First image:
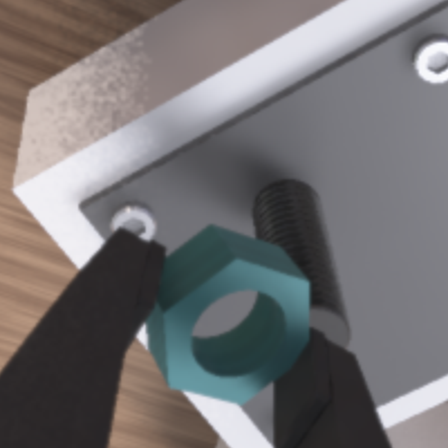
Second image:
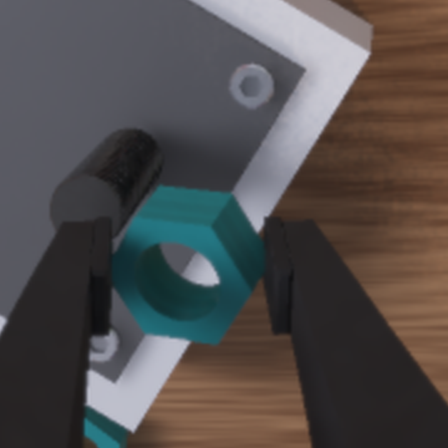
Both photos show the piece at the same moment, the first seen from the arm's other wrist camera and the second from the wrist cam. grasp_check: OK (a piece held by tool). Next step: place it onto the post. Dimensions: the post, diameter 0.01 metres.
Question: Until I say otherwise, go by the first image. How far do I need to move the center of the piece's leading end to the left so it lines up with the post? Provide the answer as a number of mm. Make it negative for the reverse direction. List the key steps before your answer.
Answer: Leading end at (213, 295), post at (311, 339)
Gap along the axis ≈ 3.6 mm
Pushed straight on, it lands at (211, 276)
Its miss has a component of 90.0 px to the left
Scale that way ≈ 8.59 px/mm
Offset = 90.0 / 8.59 = 10.5 mm
=> -10.5

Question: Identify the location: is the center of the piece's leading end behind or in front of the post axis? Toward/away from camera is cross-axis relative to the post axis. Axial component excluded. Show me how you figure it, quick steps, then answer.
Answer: The first image: leading end at (213, 295), post at (311, 339)
The second image: leading end at (200, 246), post at (86, 213)
Let g be the gap along the axis, d the offset away from the first image's camera, and s the offset to the right in the first image
s ≈ -10.5 mm
In the first image it looks -6.8 mm out along the axis: 0.64 g + 0.77 d + 0.05 s = -6.8
In the second image it looks 13.3 mm across the axis (right is positive): -0.97 d - 0.24 s = 13.3
Solving: g = 3.6 mm, d = -11.1 mm
=> In front

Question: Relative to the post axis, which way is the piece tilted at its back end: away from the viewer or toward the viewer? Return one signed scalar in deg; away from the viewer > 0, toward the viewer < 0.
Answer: -4

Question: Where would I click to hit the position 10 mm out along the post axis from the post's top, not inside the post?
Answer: (321, 395)

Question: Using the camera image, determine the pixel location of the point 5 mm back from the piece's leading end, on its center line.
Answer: (228, 318)

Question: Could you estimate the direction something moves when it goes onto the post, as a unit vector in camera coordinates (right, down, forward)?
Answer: [-0.07, -0.59, 0.81]

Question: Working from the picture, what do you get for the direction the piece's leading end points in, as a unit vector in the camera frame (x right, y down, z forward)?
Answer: [-0.35, -0.47, 0.81]

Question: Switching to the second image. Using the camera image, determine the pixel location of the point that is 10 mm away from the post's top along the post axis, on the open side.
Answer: (66, 235)

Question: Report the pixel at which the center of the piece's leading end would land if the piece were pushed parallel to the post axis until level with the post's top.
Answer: (204, 238)

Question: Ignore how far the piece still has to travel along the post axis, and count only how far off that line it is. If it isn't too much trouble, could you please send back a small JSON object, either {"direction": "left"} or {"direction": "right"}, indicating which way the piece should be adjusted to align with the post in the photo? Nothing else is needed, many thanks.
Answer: {"direction": "left"}

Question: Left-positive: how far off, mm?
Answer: -15.1 mm

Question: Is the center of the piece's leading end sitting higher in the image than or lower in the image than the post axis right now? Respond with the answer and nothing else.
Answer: Lower

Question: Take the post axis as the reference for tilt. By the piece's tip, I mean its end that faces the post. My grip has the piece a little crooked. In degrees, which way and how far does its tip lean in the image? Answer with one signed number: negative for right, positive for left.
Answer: -11°

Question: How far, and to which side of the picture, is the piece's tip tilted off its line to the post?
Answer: 11° to the right
